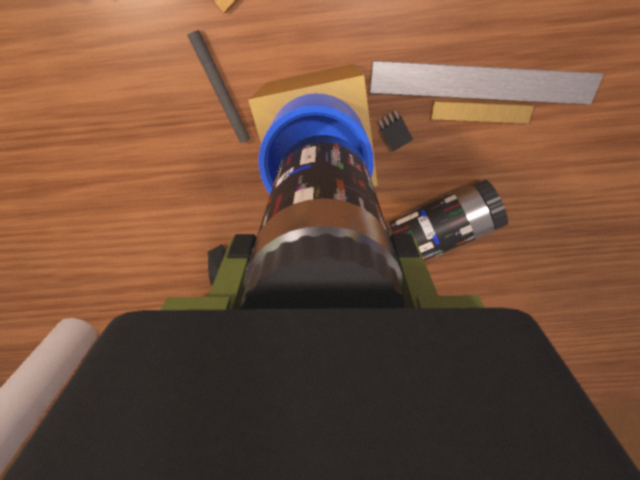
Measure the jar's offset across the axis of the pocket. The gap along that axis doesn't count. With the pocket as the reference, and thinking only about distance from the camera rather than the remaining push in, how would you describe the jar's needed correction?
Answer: Closer to the camera
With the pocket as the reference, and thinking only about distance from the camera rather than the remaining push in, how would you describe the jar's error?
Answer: Further from the camera than the target
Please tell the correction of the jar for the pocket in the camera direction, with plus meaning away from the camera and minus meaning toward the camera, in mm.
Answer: -4 mm
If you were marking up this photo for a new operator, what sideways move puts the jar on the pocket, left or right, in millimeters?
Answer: Left, 4 mm
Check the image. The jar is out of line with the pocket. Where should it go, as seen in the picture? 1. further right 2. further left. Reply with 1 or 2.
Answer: 2
